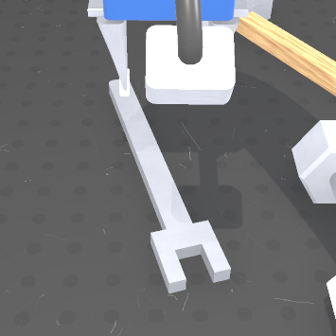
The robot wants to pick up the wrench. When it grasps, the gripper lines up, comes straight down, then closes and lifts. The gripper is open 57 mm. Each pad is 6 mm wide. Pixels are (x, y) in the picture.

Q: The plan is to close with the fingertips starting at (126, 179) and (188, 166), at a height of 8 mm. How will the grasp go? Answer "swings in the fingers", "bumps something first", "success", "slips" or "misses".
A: success
